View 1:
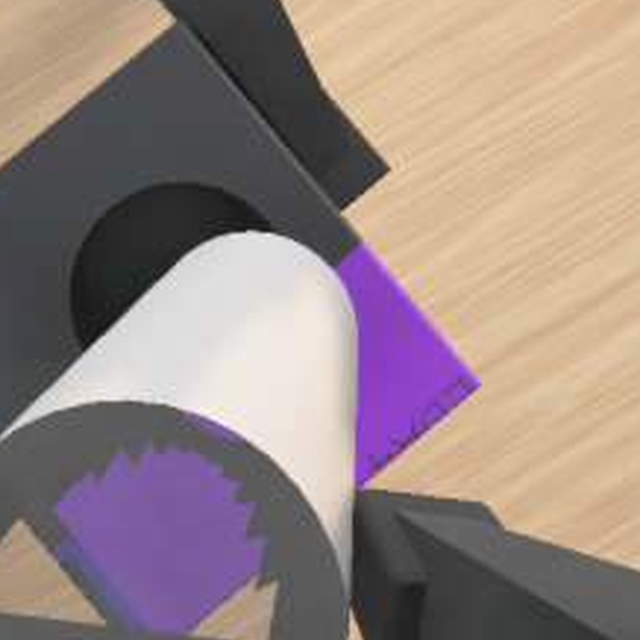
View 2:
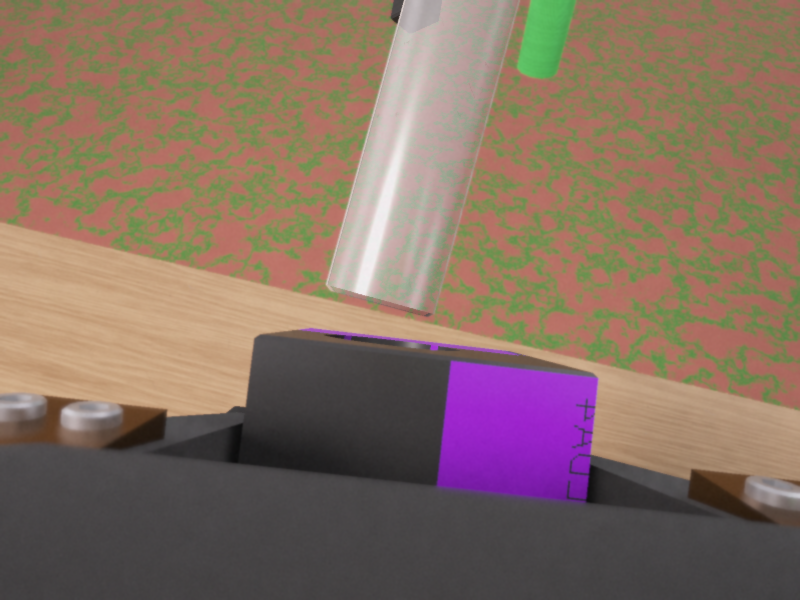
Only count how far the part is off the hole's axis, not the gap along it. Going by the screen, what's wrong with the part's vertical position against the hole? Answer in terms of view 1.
It's low
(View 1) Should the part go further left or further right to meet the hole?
left
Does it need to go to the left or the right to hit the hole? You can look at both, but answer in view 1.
left
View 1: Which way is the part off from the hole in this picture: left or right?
right
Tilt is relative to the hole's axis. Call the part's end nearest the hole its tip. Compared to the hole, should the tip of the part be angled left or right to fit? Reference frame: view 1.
Left.
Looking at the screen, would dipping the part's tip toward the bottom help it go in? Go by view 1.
Yes
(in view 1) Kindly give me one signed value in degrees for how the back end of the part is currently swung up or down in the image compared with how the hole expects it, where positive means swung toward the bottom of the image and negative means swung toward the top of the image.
+4°
